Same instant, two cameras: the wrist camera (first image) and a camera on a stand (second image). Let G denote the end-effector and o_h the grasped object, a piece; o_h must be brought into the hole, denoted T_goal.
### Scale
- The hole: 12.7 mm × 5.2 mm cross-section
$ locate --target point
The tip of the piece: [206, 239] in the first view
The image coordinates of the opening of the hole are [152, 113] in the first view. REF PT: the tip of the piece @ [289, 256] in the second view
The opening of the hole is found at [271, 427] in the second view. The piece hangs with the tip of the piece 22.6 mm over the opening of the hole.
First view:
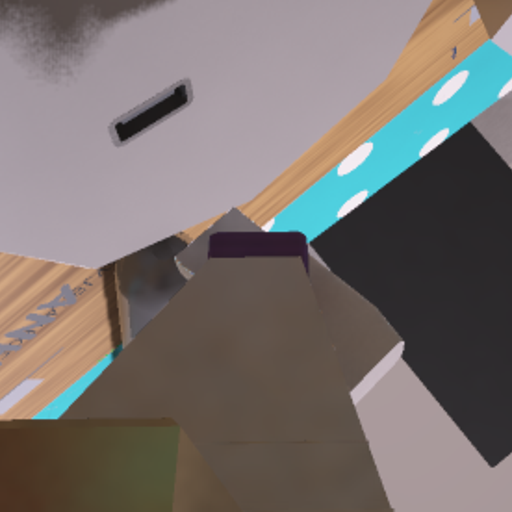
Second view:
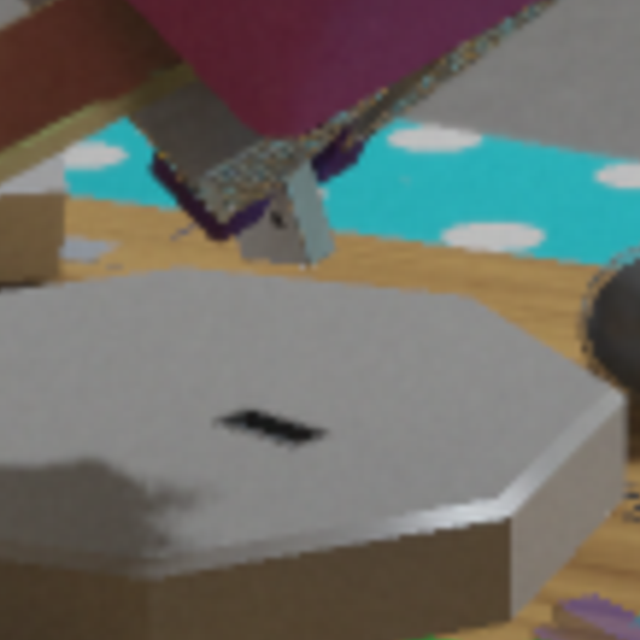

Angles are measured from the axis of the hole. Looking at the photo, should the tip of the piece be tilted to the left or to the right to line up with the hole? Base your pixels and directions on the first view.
To the right.
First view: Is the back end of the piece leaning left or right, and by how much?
Right, 11°
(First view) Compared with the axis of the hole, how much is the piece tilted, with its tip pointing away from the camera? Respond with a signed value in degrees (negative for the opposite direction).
11
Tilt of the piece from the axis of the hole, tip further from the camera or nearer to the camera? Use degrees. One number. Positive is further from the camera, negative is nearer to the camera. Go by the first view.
11
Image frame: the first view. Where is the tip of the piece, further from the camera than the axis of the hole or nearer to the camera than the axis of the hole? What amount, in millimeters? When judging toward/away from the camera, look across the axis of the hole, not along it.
3.4 mm nearer
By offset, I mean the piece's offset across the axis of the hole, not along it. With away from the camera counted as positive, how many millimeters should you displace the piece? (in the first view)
3.4 mm
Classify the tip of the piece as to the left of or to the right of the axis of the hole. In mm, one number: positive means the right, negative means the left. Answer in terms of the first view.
-5.5
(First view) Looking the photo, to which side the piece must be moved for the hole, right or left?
Right
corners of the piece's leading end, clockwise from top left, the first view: [172, 257], [233, 205], [238, 222], [179, 273]
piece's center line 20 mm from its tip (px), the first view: [304, 320]
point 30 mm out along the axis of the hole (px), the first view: [270, 259]
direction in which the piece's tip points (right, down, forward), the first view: [-0.74, -0.61, 0.28]
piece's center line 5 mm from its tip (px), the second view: [277, 216]
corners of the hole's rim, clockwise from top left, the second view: [217, 421], [249, 410], [325, 434], [293, 445]
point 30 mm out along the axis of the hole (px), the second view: [265, 180]
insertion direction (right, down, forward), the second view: [0.01, 0.97, 0.25]
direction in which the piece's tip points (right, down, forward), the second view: [0.26, 0.92, 0.30]
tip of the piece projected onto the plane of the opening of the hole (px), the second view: [293, 444]
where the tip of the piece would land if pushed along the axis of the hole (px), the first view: [116, 125]
